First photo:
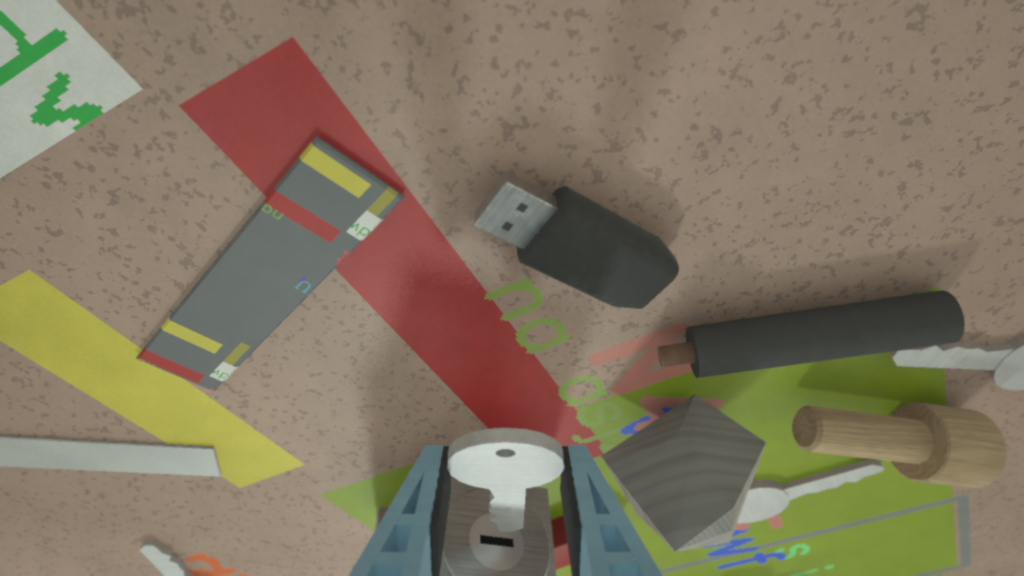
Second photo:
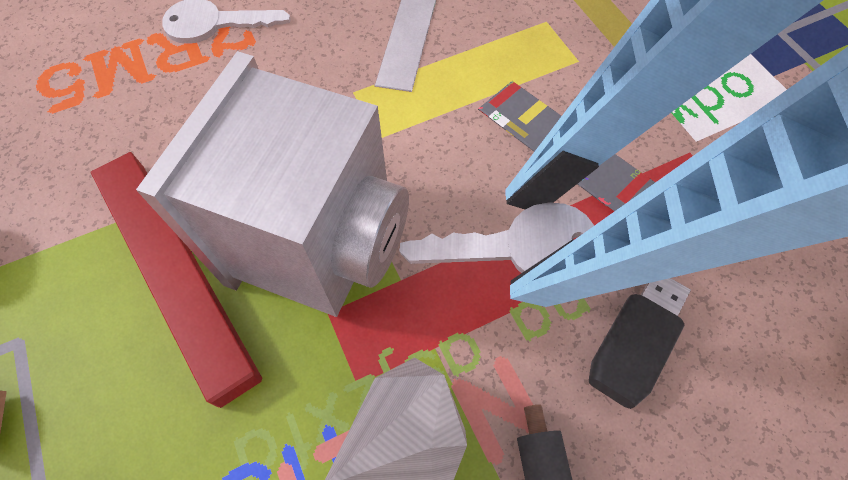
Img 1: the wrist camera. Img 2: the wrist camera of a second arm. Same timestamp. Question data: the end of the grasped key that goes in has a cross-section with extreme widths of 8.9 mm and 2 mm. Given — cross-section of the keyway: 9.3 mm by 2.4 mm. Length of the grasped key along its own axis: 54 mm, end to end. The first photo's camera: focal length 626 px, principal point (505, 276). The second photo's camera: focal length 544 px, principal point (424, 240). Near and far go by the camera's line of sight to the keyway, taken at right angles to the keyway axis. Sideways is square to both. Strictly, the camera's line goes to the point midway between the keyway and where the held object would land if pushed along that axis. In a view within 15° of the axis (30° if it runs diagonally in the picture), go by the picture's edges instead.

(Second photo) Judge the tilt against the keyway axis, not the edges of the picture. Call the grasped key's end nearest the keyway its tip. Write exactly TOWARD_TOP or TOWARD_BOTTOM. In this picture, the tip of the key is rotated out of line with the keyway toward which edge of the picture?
TOWARD_BOTTOM
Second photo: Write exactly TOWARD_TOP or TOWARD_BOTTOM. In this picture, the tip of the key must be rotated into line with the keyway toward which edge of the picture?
TOWARD_TOP
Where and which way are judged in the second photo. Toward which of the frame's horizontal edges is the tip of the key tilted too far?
Toward the bottom edge
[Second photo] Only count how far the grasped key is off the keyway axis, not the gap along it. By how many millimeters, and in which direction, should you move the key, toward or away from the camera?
1.3 mm toward the camera
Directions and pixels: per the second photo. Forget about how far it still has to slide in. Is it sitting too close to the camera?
No
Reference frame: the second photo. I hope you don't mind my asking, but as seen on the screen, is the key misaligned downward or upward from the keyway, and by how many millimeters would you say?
Downward, 1.8 mm
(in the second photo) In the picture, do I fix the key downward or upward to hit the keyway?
Fix it upward in the picture.
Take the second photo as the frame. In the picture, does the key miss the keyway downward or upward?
It misses downward in the picture.
